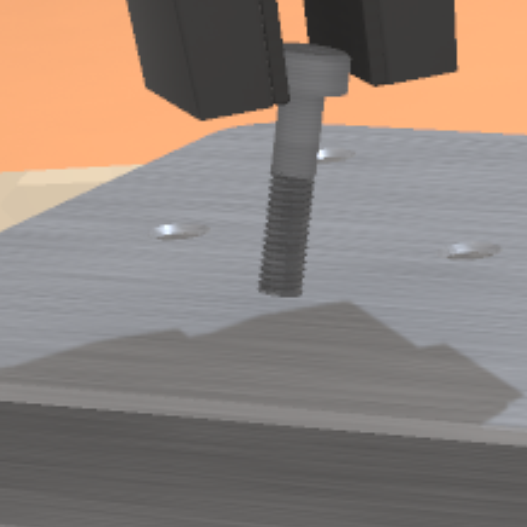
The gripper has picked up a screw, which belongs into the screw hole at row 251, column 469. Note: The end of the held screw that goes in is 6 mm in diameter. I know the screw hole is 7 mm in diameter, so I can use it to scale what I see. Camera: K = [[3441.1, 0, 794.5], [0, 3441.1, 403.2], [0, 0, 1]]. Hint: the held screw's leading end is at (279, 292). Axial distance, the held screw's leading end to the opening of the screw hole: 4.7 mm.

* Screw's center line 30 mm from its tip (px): (305, 64)
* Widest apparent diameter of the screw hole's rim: 50 px
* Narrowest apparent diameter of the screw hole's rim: 13 px
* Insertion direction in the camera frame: [0.03, 0.95, 0.31]
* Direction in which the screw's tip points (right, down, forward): [-0.14, 0.97, 0.21]
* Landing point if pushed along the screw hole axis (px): (282, 327)
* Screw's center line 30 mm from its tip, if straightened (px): (260, 66)

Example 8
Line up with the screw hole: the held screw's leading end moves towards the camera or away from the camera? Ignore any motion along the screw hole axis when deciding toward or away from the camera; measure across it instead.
Away

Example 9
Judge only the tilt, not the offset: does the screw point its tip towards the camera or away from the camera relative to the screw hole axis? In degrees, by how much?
Towards, 4.2 deg

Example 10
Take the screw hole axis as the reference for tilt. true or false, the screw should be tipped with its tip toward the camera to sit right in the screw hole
false

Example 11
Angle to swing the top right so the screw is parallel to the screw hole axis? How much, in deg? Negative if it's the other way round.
-10.8

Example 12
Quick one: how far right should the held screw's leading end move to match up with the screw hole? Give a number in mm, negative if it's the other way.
25.7

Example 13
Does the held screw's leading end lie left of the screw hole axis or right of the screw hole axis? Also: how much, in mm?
Left, 25.7 mm
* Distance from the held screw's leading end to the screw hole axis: 40.9 mm
